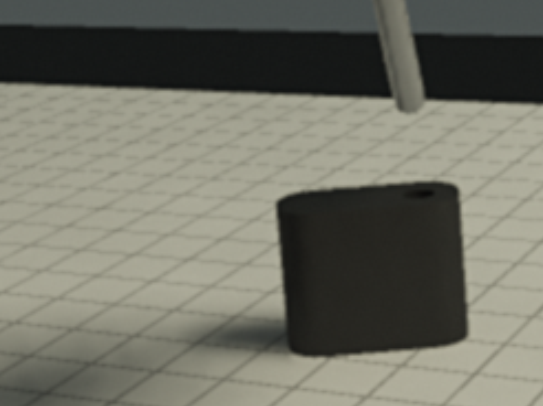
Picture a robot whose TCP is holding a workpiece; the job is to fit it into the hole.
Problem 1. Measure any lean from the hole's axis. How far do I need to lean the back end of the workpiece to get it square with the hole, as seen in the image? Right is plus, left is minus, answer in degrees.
6°
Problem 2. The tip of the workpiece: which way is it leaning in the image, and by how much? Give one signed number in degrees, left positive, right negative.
-6°
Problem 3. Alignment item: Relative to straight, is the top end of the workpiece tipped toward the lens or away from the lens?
The top end is tipped 21° toward the lens.
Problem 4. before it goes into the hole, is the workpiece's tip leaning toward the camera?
no
